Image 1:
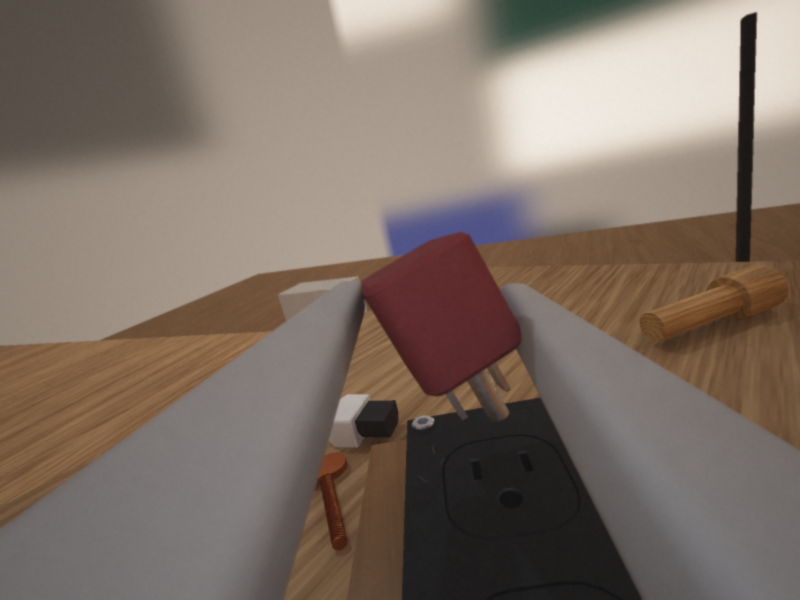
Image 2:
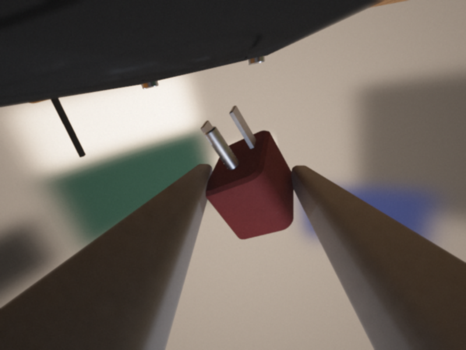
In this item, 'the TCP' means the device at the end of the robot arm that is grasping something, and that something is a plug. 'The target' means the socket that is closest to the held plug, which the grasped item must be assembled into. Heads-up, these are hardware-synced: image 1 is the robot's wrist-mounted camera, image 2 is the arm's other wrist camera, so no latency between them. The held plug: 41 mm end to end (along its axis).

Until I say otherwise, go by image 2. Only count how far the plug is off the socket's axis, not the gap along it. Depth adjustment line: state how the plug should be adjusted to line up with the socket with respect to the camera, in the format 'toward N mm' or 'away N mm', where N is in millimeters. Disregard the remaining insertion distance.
toward 4.1 mm
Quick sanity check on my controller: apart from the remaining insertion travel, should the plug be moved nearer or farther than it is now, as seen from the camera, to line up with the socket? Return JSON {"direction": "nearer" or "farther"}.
{"direction": "nearer"}
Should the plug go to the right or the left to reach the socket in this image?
The left
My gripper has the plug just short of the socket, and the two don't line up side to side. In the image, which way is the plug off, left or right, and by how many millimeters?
Right, 0.8 mm
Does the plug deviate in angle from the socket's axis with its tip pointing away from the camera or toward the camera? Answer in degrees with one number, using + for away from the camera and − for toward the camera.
-3
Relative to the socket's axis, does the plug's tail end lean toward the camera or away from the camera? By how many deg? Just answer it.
3° away
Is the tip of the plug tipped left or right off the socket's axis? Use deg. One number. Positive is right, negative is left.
-19
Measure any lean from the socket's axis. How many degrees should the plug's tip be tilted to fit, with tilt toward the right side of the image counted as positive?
19°
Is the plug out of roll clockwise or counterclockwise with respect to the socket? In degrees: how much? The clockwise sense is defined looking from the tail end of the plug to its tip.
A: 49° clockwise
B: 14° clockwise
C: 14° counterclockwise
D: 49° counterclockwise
C
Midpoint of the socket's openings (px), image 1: (505, 479)
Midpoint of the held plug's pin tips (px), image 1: (490, 408)
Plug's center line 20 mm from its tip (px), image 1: (450, 339)
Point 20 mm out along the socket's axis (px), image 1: (493, 408)
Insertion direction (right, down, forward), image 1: [0.20, 0.94, 0.28]
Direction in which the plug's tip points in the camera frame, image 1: [0.50, 0.85, 0.15]
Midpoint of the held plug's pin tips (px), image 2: (213, 122)
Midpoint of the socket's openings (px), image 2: (198, 68)
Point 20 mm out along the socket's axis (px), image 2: (214, 132)
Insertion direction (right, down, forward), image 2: [-0.21, -0.90, -0.39]
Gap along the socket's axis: 1.73 cm
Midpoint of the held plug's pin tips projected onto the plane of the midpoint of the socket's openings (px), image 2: (200, 68)
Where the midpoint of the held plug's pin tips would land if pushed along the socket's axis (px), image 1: (501, 467)
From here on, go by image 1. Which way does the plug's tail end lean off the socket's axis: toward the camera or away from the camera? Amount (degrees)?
4° away
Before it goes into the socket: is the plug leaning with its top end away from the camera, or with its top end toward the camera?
away
